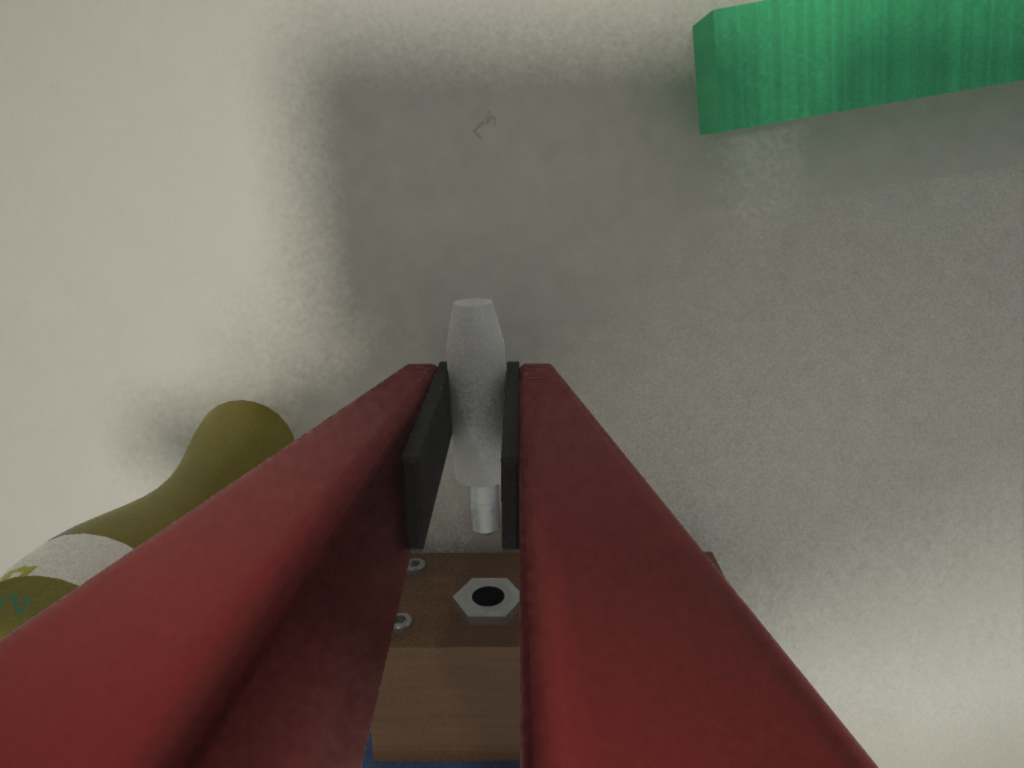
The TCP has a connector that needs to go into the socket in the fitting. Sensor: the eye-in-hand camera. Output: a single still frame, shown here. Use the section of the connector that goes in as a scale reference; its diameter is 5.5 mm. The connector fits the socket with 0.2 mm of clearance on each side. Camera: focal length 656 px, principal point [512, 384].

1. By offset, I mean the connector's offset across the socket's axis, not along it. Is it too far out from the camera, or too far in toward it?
Too far out from the camera, 3.4 mm.

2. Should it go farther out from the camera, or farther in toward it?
Farther in toward the camera, 3.4 mm.
